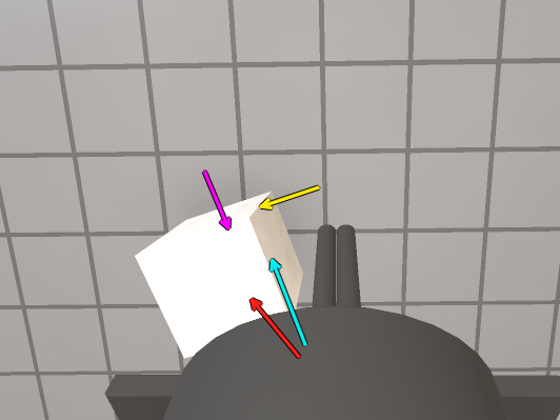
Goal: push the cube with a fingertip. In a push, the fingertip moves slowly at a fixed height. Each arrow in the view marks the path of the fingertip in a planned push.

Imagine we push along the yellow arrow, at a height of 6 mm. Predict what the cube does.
It slides, and turns counterclockwise by about 5° (seen from above).
